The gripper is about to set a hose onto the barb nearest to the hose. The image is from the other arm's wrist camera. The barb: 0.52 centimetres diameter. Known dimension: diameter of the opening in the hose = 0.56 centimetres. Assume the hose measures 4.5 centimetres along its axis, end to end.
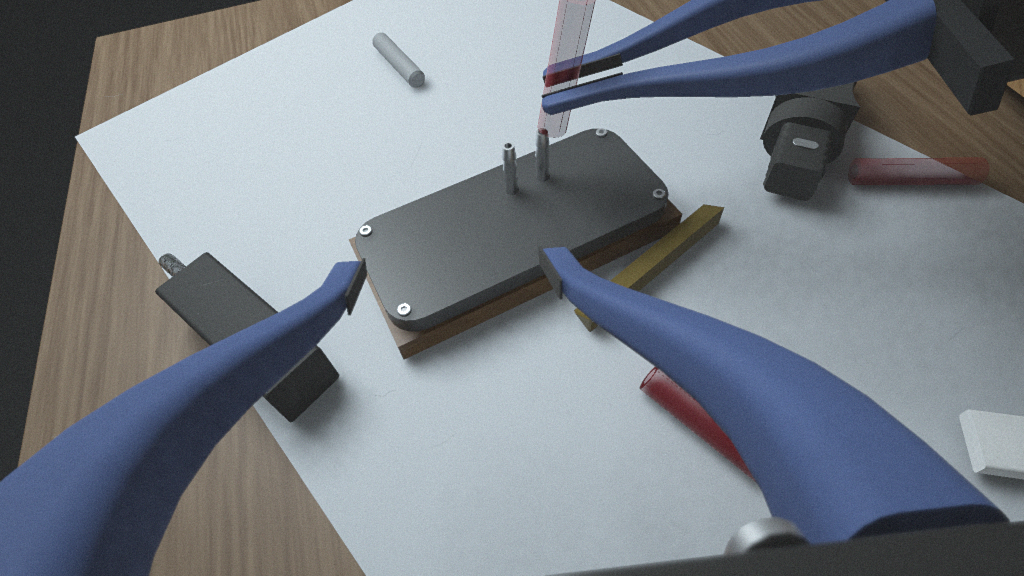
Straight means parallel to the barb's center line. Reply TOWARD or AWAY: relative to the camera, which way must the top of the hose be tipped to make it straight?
TOWARD
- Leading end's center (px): (551, 129)
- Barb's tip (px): (541, 131)
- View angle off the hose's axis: 54°
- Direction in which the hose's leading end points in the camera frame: [-0.10, 0.61, 0.79]
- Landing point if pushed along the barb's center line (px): (551, 131)
